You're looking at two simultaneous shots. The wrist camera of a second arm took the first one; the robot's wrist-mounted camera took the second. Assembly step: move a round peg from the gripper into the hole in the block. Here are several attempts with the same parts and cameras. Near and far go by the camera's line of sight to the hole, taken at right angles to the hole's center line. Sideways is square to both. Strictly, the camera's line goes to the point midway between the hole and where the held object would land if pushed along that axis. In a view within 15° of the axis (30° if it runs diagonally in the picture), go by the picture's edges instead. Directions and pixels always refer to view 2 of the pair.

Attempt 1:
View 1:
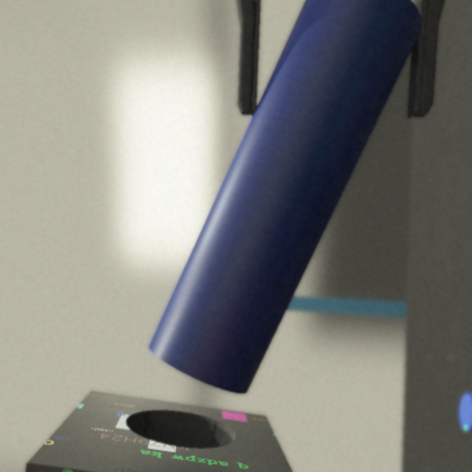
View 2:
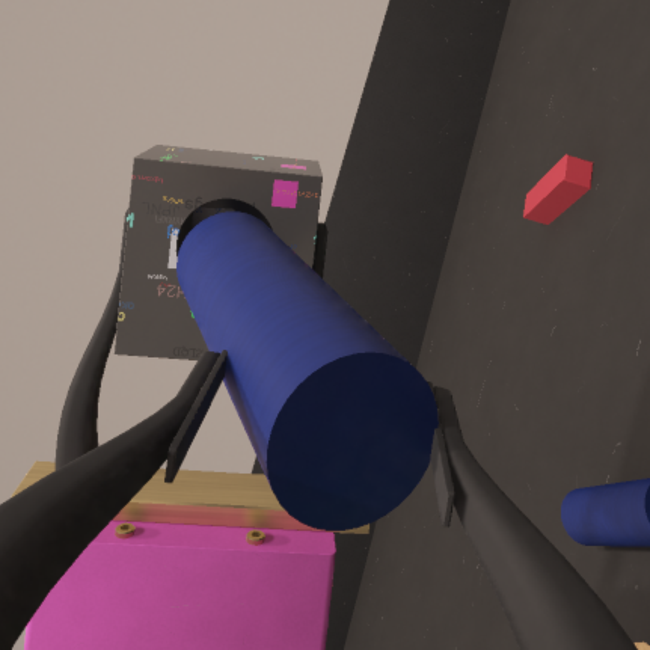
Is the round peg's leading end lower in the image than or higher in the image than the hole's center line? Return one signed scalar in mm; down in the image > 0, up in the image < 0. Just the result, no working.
0
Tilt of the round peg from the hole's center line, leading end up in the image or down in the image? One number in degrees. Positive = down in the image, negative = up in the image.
-3
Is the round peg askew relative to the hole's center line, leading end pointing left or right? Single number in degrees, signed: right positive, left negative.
-16

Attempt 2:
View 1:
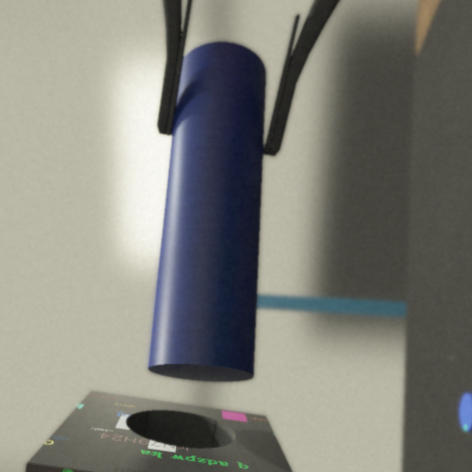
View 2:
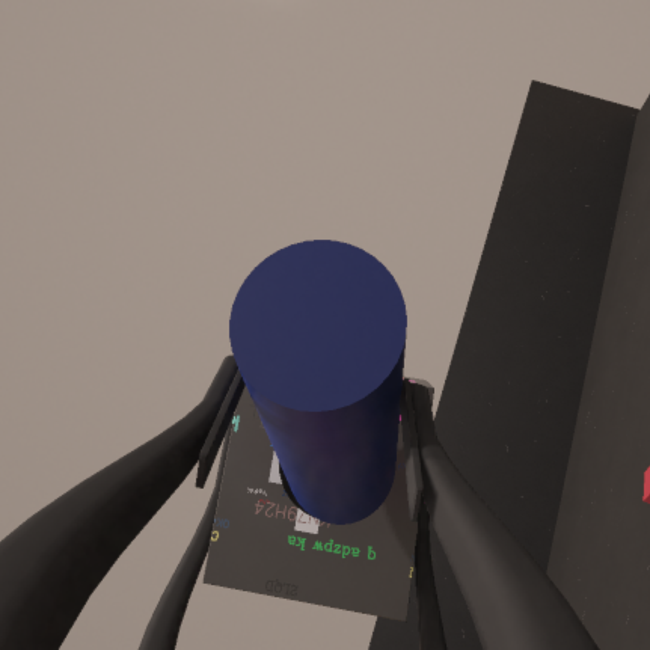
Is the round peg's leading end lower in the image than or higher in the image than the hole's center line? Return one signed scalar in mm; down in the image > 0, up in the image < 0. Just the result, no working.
-2
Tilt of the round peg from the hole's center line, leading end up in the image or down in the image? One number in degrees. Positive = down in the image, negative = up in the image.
21

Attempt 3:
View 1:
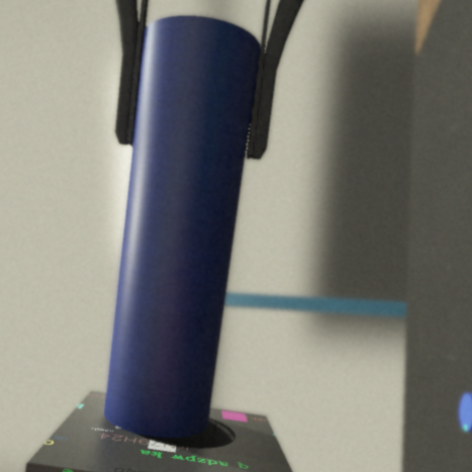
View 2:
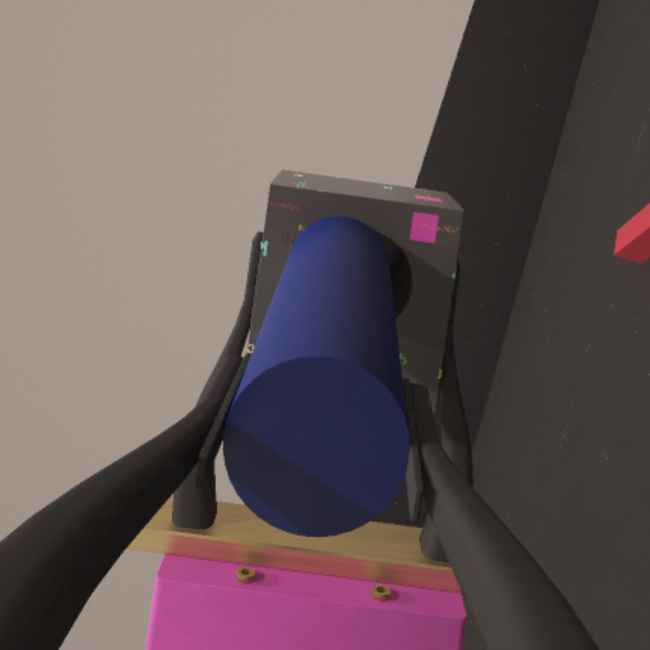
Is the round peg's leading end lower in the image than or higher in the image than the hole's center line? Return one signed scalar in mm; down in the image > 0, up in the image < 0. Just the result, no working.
-4
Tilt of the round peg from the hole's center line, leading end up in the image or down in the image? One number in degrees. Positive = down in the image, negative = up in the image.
-3
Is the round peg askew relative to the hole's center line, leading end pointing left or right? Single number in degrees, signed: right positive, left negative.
1

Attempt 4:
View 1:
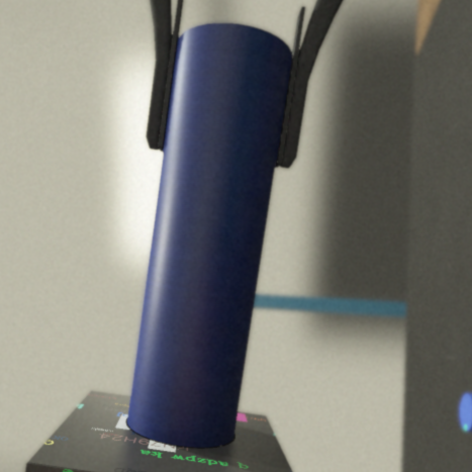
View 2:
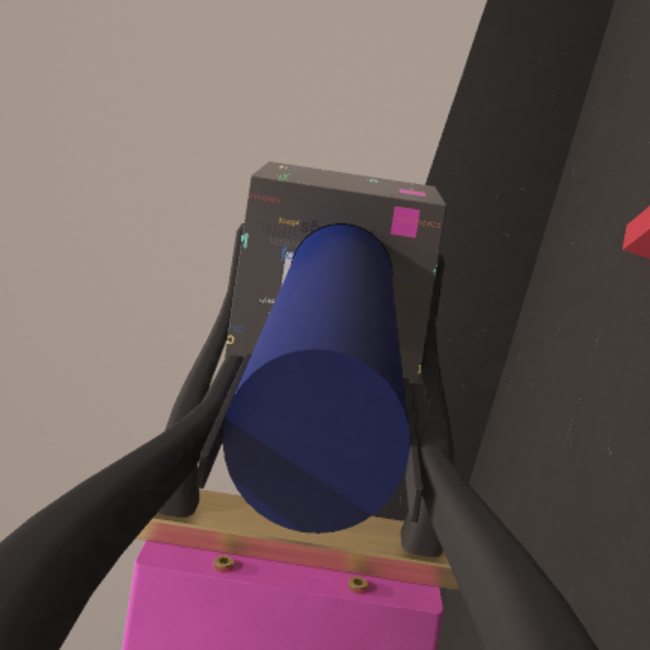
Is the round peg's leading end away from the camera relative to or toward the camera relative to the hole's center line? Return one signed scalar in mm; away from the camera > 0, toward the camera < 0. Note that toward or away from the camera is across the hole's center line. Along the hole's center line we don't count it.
0
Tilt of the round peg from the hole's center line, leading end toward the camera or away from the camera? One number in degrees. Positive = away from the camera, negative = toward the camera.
0
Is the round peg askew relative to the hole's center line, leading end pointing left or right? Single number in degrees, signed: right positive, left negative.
0

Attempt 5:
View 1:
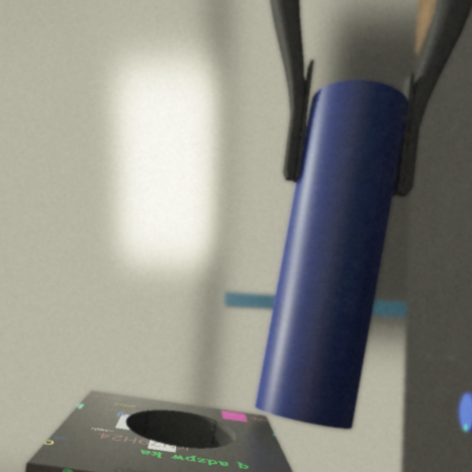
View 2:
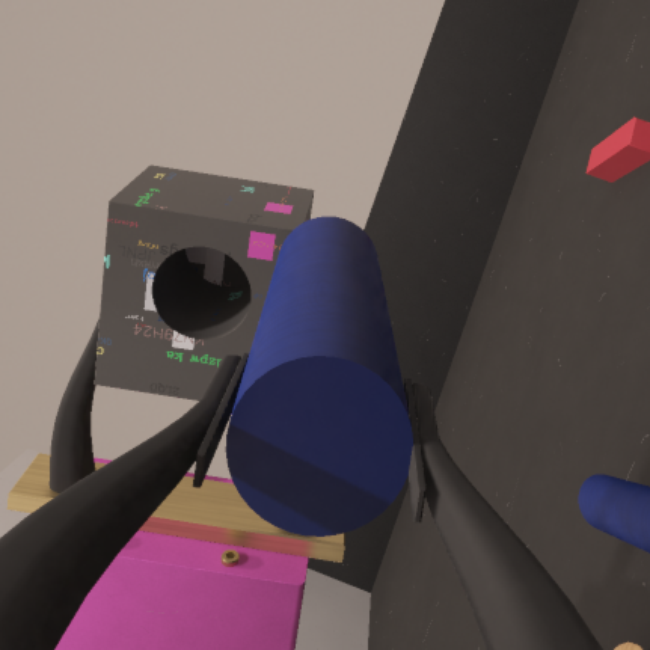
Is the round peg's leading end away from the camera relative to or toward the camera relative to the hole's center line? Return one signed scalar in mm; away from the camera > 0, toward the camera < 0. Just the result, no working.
-20
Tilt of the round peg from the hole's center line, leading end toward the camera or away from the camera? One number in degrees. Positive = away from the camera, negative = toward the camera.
8
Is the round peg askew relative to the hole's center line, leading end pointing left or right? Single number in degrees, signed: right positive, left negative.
-1

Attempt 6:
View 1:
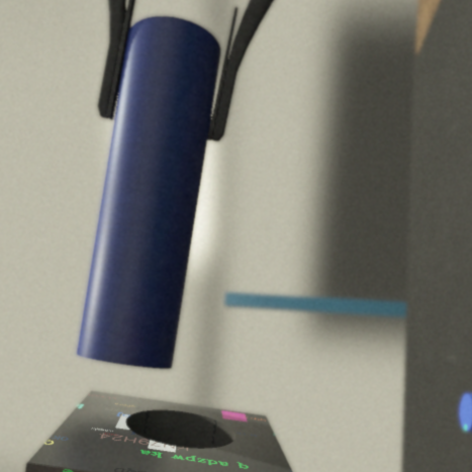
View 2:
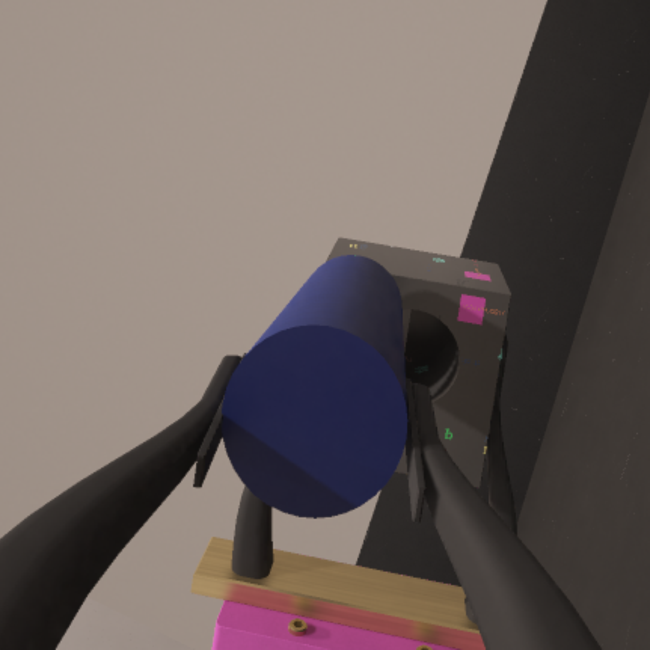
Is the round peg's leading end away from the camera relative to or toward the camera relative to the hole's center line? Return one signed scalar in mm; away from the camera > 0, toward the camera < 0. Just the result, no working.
-14
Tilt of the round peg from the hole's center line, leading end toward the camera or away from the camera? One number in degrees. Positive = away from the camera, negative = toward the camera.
7
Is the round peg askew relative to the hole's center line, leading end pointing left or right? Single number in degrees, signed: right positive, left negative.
-1
